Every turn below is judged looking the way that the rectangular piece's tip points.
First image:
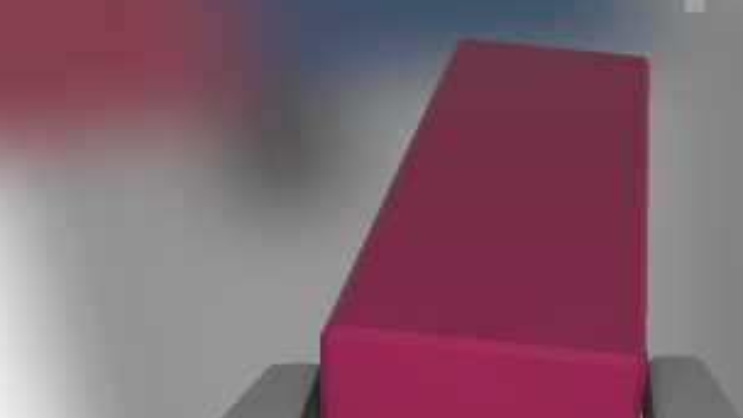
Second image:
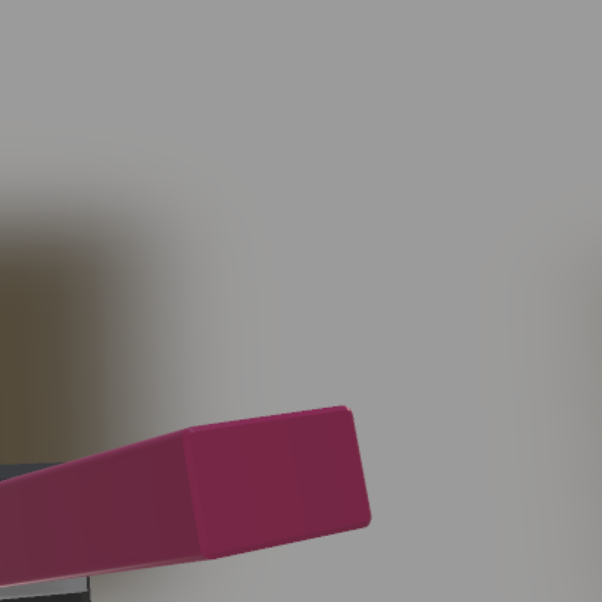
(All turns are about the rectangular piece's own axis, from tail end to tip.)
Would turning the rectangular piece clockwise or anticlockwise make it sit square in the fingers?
anticlockwise
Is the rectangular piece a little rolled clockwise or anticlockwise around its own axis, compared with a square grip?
clockwise
